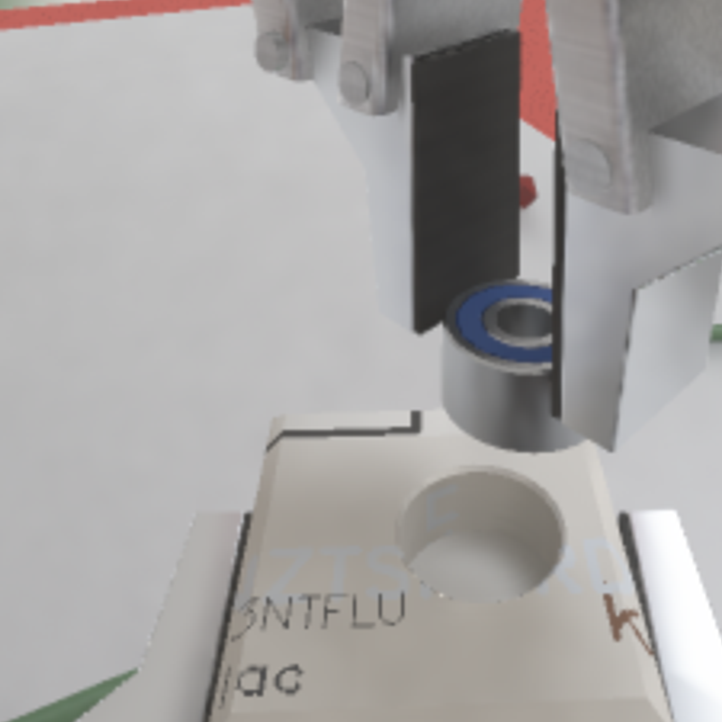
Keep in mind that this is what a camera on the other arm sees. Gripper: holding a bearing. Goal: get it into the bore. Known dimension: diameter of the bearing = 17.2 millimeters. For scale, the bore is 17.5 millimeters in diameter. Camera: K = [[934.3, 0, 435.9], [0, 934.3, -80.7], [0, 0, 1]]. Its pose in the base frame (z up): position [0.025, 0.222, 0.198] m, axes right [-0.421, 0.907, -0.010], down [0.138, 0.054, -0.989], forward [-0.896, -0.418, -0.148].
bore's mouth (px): (480, 527)
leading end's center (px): (523, 395)
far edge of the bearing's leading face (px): (521, 347)
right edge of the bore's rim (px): (561, 531)
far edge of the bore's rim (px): (481, 468)
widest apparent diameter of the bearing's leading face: 167 px
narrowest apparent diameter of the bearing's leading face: 104 px
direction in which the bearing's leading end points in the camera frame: [-0.02, 0.99, 0.13]
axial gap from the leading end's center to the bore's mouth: 16.8 mm
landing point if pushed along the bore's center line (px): (522, 537)

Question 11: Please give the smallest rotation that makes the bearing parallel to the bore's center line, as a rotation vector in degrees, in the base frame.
[1, 3, 0]

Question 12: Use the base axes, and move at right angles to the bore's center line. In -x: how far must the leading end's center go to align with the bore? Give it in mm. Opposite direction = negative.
-0.6

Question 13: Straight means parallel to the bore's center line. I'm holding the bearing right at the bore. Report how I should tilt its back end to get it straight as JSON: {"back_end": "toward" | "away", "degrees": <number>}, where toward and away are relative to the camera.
{"back_end": "toward", "degrees": 2.1}

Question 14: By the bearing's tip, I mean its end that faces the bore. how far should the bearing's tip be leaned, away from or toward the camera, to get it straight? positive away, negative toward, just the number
+2.1°

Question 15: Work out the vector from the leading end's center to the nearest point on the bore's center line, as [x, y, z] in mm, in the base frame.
[0.6, -4.6, 0.0]
